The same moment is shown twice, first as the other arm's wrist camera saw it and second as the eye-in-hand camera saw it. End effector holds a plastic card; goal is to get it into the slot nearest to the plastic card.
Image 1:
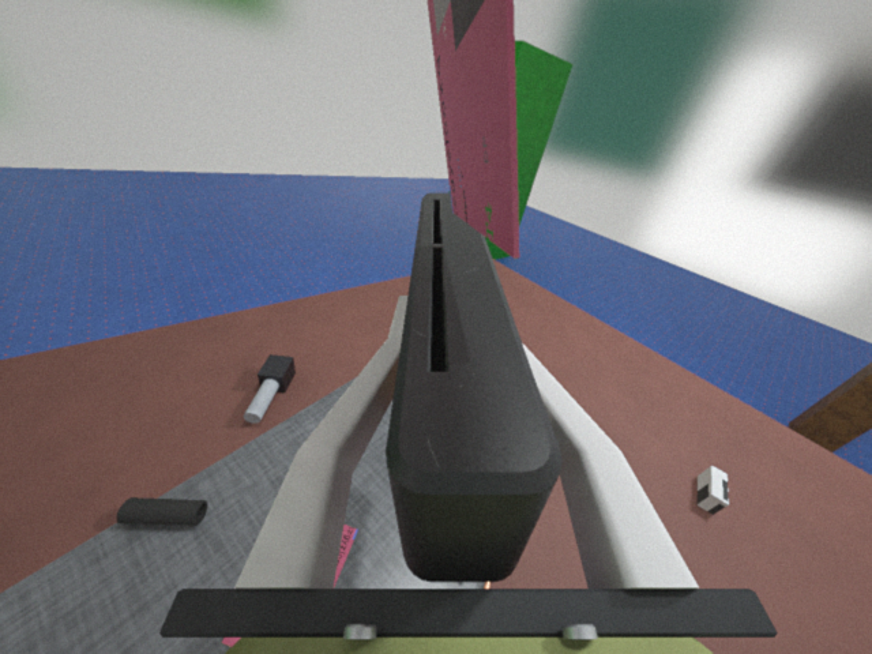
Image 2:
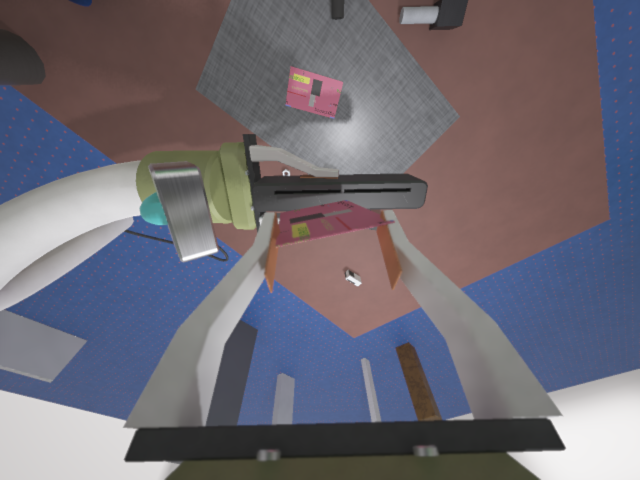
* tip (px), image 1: (475, 228)
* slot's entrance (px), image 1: (437, 290)
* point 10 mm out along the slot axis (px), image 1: (437, 252)
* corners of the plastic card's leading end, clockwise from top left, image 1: (453, 213), (456, 213), (516, 256), (511, 257)
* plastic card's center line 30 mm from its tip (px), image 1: (460, 66)
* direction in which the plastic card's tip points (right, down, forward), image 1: [0.15, 0.86, 0.48]
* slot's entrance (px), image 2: (307, 191)
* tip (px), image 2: (313, 206)
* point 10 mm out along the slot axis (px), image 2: (307, 194)
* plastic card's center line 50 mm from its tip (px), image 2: (323, 218)
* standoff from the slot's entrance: 14 mm
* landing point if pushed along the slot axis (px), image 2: (314, 202)
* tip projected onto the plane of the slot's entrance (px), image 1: (471, 280)
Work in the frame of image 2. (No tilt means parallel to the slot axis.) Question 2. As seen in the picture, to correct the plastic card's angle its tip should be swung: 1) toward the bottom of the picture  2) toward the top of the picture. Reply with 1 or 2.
2
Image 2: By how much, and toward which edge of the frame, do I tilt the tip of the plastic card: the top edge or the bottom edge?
9° toward the top edge
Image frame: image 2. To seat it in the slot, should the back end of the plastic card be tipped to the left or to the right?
left
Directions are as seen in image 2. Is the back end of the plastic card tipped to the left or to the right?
right
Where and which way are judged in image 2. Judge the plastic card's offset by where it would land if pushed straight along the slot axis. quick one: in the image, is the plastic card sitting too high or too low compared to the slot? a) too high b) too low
b
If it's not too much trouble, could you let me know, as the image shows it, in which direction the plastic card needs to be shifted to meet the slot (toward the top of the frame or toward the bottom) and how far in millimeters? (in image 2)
Toward the top of the frame, 9 mm
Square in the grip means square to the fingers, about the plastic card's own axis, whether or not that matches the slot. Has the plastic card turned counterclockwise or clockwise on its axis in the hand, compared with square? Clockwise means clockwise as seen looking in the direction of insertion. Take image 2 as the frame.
counterclockwise
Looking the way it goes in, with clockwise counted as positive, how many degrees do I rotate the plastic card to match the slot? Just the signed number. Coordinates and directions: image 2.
+8
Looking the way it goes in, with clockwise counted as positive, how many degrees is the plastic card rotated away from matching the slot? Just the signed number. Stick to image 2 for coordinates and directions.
-8
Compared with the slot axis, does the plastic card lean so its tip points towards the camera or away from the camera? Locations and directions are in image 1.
towards
